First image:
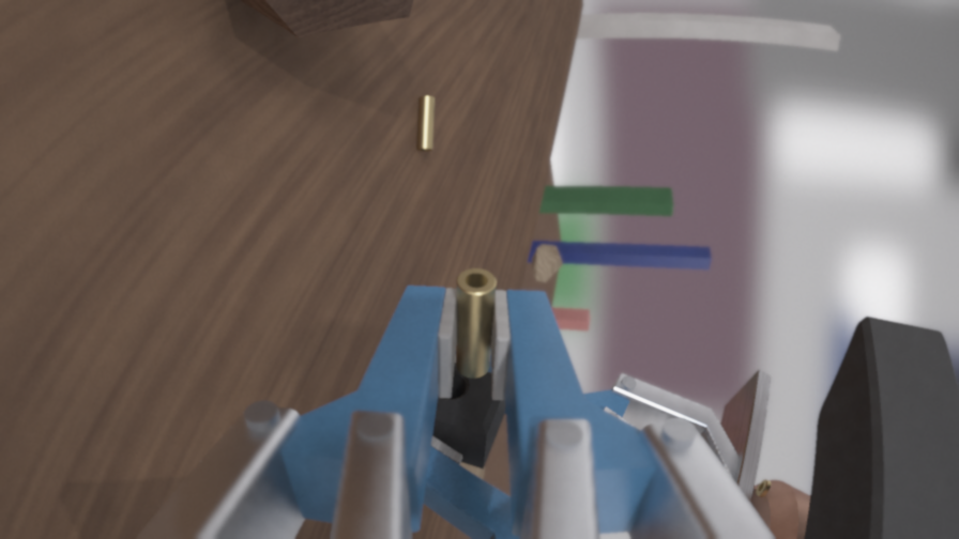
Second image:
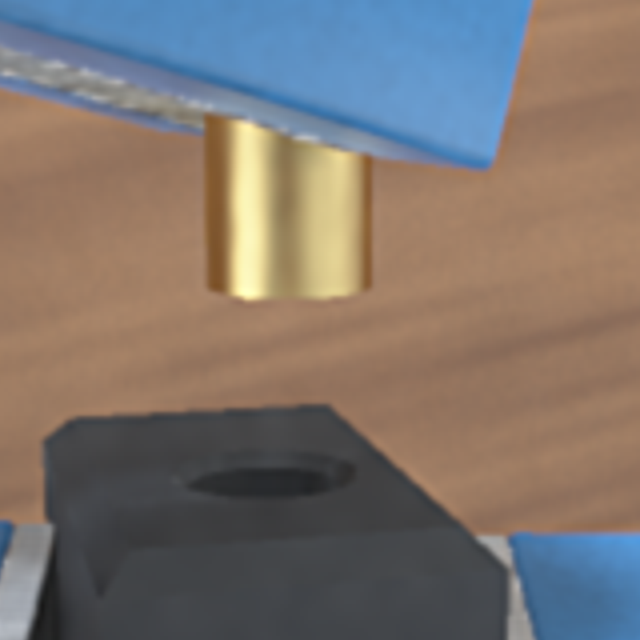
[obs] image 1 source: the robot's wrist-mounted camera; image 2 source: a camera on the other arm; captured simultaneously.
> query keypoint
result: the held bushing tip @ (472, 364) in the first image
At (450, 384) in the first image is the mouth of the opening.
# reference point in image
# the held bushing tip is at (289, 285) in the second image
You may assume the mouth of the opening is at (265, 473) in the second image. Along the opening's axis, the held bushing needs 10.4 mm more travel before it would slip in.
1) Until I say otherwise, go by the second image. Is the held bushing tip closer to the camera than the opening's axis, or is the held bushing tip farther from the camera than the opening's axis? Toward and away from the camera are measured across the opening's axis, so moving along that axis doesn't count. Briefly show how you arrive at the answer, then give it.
The second image: leading end at (289, 285), opening at (265, 473)
The first image: leading end at (472, 364), opening at (450, 384)
Let g be the gap along the axis, d the offset away from the second image's camera, and s the offset to the right in the second image
s ≈ 1.2 mm
In the second image it looks 8.6 mm out along the axis: 0.97 g + 0.26 d = 8.6
In the first image it looks 5.2 mm across the axis (right is positive): -0.82 d + 0.57 s = 5.2
Solving: g = 10.3 mm, d = -5.5 mm
Answer: Closer
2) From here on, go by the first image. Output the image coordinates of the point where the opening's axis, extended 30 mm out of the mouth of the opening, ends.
(449, 296)
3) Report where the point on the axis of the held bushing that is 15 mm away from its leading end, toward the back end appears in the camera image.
(474, 319)
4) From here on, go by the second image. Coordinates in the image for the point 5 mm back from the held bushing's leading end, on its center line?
(288, 177)
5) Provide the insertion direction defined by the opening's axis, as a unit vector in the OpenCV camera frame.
[0.01, 0.97, 0.22]
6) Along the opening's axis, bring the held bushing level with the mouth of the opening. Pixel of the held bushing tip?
(290, 502)
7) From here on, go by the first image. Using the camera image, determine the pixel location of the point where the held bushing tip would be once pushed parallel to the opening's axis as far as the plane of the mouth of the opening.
(471, 391)
